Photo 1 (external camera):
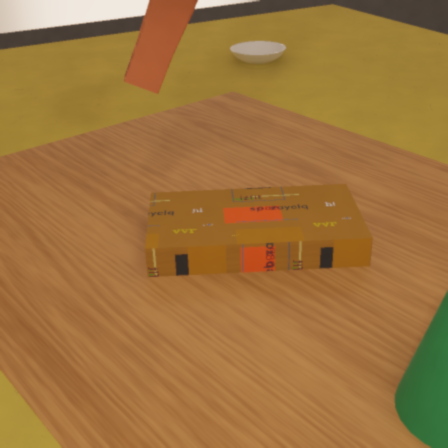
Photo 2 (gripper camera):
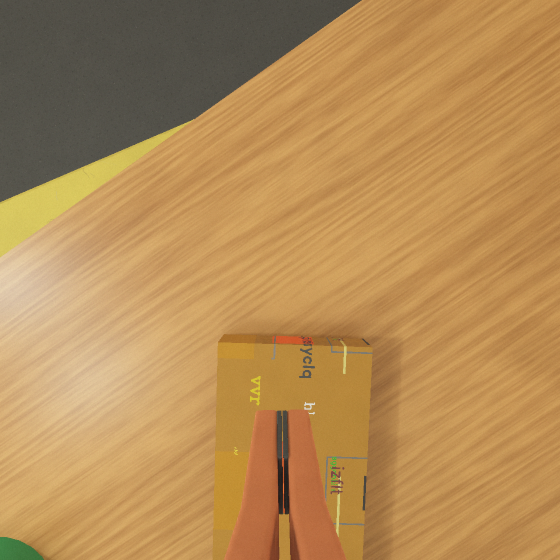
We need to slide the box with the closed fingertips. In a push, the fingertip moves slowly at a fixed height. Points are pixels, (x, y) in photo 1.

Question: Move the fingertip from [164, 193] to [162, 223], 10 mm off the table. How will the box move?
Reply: It slides, and turns counterclockwise by about 20° (seen from above).
